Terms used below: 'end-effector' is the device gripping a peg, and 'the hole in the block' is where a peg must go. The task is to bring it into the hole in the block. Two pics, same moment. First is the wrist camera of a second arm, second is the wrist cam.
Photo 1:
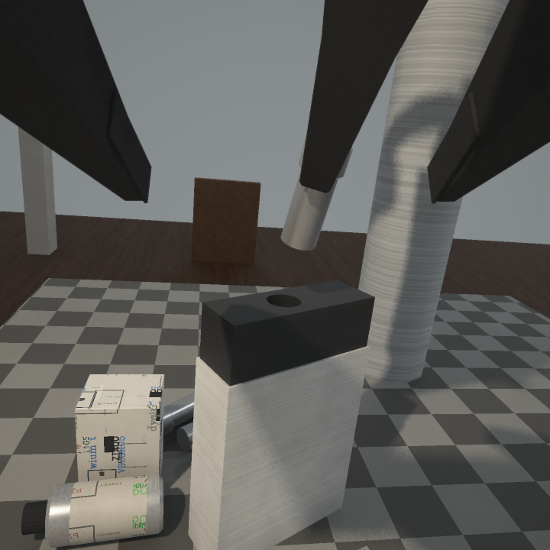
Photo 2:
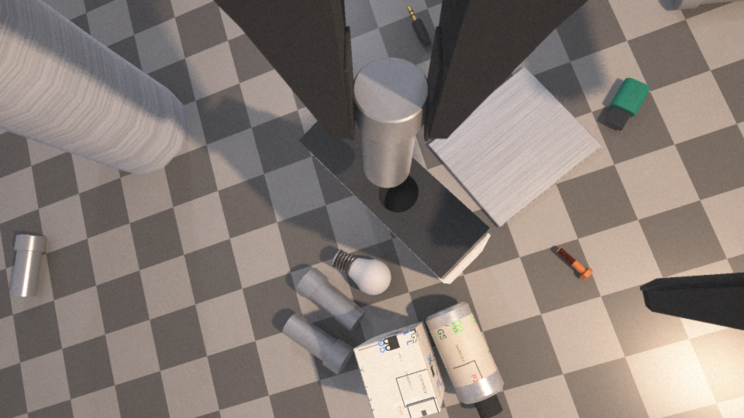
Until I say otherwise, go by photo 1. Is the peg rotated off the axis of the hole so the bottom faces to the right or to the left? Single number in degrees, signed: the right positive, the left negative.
-10

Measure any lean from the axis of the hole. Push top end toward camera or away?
away

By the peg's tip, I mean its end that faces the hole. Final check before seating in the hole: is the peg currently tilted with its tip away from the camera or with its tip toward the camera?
It is tilted with its tip 11° away from the camera.
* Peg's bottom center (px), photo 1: (298, 241)
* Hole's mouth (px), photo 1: (283, 300)
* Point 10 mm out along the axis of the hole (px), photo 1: (285, 281)
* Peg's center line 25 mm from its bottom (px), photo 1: (313, 191)
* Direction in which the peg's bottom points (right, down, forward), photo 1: [-0.25, 0.84, 0.49]
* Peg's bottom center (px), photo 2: (386, 166)
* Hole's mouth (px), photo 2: (398, 192)
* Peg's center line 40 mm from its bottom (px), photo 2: (390, 104)
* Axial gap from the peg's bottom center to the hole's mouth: 30 mm
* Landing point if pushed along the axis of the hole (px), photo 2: (398, 183)
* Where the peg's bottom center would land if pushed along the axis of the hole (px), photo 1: (291, 301)
